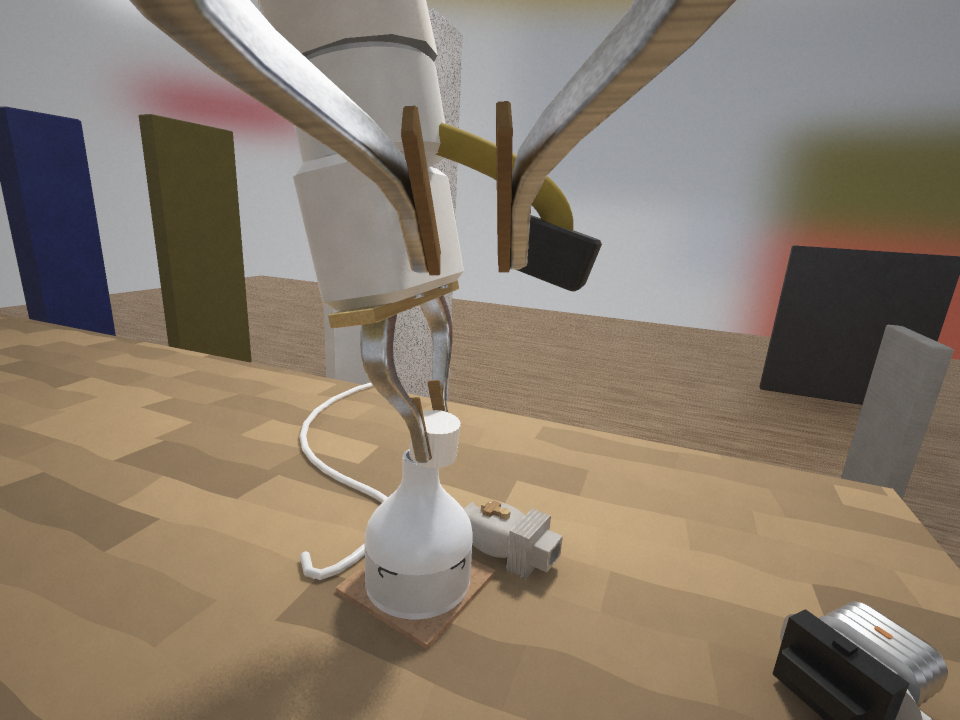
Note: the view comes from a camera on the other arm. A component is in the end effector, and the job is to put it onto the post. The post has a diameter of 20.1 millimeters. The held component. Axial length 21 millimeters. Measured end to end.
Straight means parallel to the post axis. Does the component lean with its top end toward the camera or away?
toward
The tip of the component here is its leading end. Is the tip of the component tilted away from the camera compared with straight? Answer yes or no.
yes
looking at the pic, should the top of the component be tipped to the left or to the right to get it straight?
left
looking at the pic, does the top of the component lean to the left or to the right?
right
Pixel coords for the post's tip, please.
(421, 454)
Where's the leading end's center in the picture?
(433, 454)
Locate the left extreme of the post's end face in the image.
(403, 454)
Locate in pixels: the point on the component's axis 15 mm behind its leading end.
(435, 430)
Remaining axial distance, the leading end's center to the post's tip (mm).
2 mm
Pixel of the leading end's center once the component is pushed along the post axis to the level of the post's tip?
(432, 457)
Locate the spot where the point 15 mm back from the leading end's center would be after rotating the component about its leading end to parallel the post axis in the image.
(433, 429)
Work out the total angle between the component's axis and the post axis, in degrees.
6
